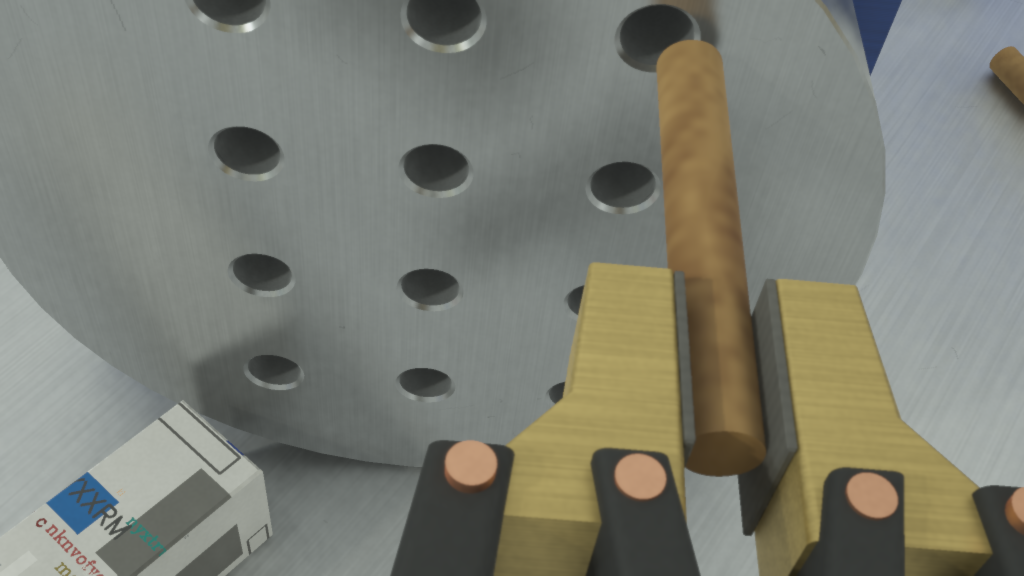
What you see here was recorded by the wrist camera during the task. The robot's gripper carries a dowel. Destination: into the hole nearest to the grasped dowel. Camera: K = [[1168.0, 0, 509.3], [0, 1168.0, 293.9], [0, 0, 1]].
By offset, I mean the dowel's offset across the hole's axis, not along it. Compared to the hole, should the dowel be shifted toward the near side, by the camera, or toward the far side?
Toward the near side, 2.9 mm.
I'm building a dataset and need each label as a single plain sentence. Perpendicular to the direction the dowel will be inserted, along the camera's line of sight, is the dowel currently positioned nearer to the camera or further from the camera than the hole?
It is positioned further from the camera.
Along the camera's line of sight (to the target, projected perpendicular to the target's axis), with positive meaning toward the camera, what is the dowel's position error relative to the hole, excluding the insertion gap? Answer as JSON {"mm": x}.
{"mm": -2.9}
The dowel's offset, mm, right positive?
4.0 mm
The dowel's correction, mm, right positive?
-4.0 mm
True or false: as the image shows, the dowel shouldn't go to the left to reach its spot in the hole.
False
